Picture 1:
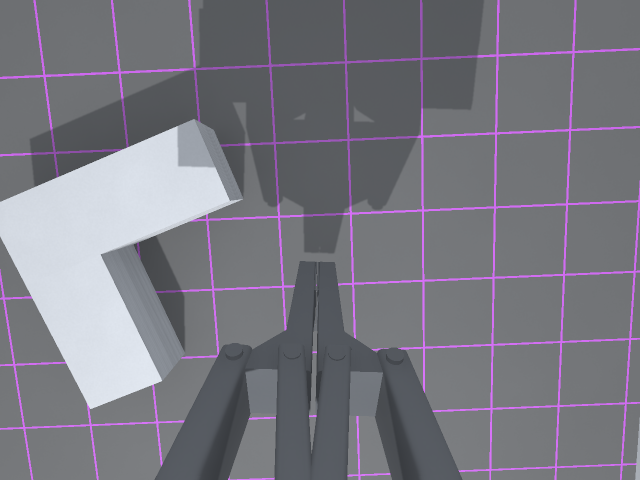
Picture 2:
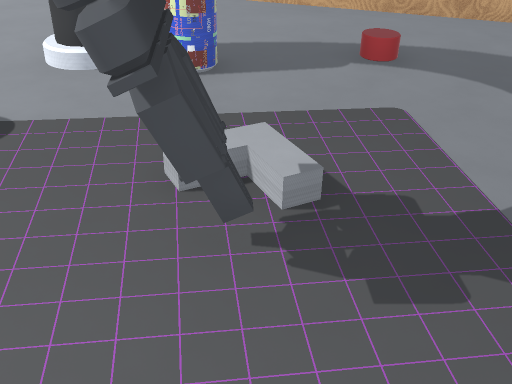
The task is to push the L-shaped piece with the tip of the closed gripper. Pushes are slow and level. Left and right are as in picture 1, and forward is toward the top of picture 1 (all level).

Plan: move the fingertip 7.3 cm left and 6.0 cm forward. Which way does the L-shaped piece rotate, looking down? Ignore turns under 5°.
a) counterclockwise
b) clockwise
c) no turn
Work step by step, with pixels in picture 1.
The push goes from [316, 282] to [108, 116].
In picture 1, it goes mostly left.
The center of mass is at [120, 251]. Projected to the push's height, it's at [109, 254].
The push's line passes above the center of mass.
Pushing left, above the center of mass, turns it counterclockwise.
Answer: a
